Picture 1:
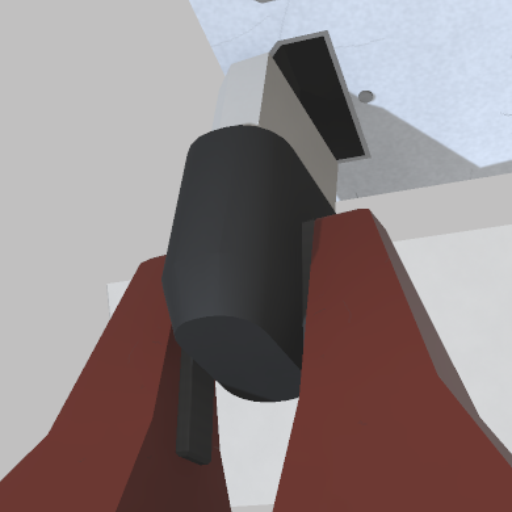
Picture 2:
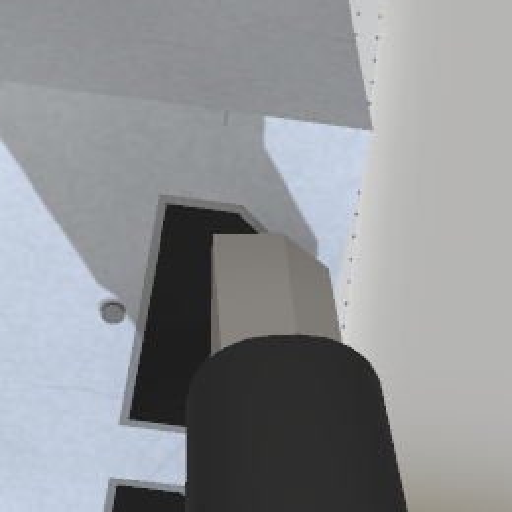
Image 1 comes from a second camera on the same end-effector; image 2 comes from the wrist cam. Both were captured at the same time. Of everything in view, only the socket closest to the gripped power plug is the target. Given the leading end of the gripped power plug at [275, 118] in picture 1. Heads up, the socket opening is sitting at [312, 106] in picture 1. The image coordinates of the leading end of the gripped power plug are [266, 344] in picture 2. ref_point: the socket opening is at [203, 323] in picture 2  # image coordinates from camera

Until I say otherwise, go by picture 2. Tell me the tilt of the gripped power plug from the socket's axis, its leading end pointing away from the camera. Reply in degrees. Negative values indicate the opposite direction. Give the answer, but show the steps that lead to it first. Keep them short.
If it were straight, the gripped power plug would be seen about 41° from end-on
It's seen about 41° from end-on
Its back end leans 41 - 41 = 0°
Final answer: 0

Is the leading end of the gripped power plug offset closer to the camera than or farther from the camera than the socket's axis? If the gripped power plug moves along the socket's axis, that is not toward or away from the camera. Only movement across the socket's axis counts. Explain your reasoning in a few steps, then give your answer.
Picture 2: leading end at [266, 344], socket at [203, 323]
Picture 1: leading end at [275, 118], socket at [312, 106]
Let g be the gap along the axis, d the offset away from picture 2's camera, and s the offset to the right in picture 2
s ≈ 5.2 mm
In picture 2 it looks 1.7 mm out along the axis: 0.64 g + 0.77 d - 0.02 s = 1.7
In picture 1 it looks 2.0 mm out along the axis: 0.69 g - 0.63 d + 0.35 s = 2.0
Solving: g = 1.4 mm, d = 1.2 mm
Final answer: farther

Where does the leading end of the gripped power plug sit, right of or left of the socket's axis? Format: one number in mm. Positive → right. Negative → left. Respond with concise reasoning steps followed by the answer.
Leading end at [266, 344], socket at [203, 323]
Gap along the axis ≈ 1.4 mm
Pushed straight in, it lands at [266, 333]
Its miss has a component of 62.0 px right
Scale that way ≈ 11.97 px/mm
Offset = 62.0 / 11.97 = 5.2 mm
Final answer: 5.2

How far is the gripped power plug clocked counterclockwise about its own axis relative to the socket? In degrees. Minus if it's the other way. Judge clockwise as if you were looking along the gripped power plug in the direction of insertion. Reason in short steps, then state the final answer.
Across its leading end, its midline runs from [210, 344] to [323, 343]
Matched to the socket, that would run from [210, 338] to [322, 350]
So it's rolled about 8° counterclockwise
Final answer: 8

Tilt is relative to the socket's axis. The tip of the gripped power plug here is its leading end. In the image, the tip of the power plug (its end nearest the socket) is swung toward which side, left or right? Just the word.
left

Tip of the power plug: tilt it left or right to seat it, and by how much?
Right by 2°
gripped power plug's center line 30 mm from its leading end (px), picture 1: [252, 295]
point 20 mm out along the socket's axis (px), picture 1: [307, 215]
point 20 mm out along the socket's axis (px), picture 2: [204, 507]
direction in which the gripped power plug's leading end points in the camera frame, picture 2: [-0.01, -0.46, 0.89]
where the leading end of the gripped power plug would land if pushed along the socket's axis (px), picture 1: [276, 112]

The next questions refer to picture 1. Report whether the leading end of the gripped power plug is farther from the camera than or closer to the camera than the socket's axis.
farther

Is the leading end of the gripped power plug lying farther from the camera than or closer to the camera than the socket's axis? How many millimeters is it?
farther, 1.6 mm
